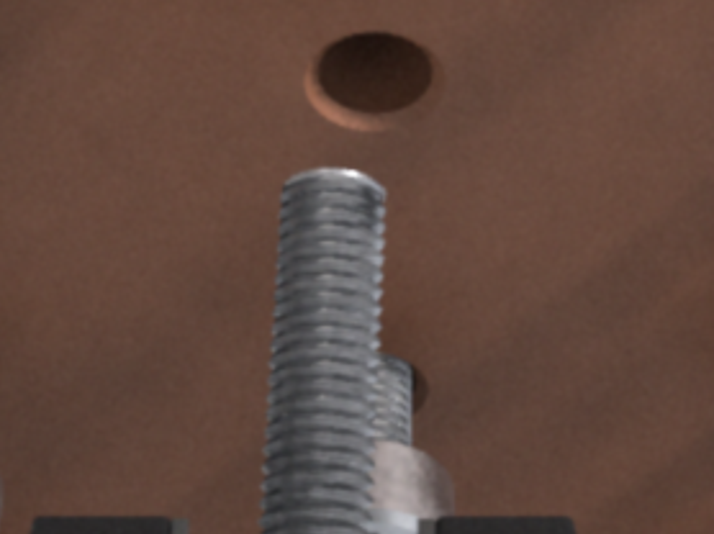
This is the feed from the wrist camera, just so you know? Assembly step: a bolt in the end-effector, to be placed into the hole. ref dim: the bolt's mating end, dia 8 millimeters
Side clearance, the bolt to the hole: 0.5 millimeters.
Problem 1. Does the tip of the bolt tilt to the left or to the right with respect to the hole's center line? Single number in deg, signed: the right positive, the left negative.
2
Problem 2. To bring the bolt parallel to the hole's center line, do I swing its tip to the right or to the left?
left
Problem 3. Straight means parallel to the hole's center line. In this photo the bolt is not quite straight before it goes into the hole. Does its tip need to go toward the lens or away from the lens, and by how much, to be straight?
Away from the lens, 19°
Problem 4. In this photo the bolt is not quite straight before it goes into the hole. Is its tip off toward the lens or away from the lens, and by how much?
Toward the lens, 19°
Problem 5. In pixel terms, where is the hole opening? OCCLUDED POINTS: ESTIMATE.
(375,82)
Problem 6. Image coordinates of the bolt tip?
(333,188)
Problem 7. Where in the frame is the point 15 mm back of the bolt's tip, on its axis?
(323,381)
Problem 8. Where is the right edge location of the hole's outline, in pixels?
(432,83)
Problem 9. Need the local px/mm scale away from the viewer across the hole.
9.1
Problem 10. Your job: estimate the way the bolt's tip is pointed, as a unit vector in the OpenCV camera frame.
[0.06, -0.87, 0.48]
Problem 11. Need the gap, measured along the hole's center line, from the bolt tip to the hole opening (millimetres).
11.1
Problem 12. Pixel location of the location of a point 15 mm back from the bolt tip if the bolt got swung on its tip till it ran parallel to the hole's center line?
(330,348)
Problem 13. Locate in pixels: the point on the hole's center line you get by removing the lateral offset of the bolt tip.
(374,187)
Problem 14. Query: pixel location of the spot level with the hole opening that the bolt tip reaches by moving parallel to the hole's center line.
(335,82)
